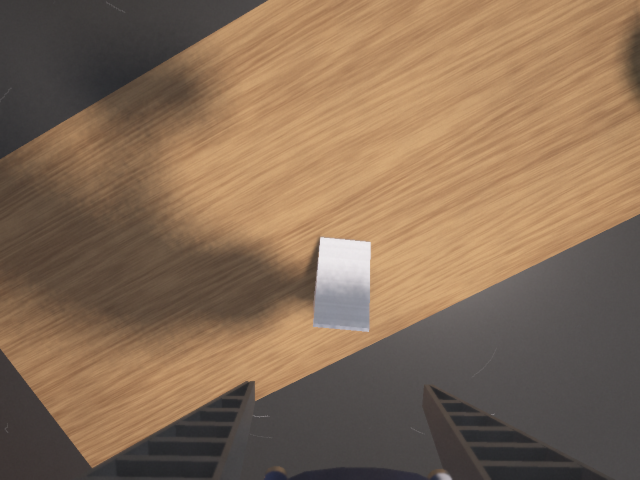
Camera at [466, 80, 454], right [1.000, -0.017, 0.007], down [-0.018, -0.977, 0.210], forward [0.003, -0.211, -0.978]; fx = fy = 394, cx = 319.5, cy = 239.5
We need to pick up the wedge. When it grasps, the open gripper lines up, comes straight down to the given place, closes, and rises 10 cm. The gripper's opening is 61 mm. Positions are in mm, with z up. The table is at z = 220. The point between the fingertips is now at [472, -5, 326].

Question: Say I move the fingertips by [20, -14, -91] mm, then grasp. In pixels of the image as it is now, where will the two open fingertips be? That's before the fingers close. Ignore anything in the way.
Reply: [312, 322] and [415, 324]

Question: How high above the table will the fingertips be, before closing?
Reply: 15 mm

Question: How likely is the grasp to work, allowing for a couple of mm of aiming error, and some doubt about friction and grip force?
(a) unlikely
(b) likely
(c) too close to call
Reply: a

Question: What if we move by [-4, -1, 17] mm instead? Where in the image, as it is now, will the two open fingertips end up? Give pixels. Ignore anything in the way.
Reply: [235, 427] and [425, 430]

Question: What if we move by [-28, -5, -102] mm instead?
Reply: [234, 302] and [333, 304]

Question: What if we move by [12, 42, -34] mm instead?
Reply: [290, 256] and [433, 259]

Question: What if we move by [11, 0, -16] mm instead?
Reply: [287, 368] and [439, 371]
